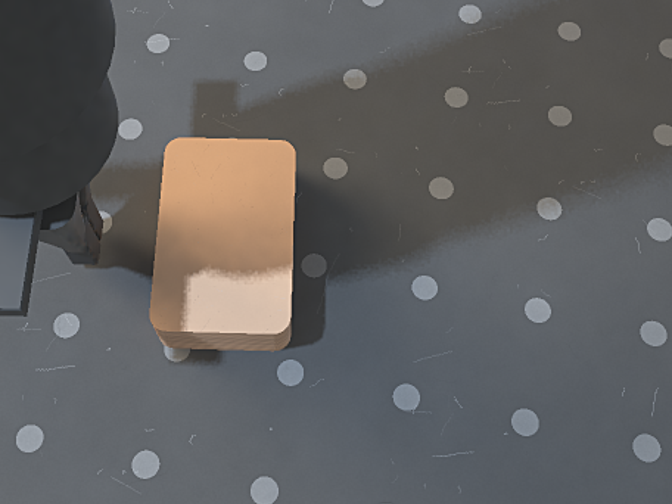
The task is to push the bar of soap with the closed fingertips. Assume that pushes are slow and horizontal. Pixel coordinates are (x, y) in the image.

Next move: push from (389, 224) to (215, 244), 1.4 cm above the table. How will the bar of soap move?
It slides along with almost no turn.
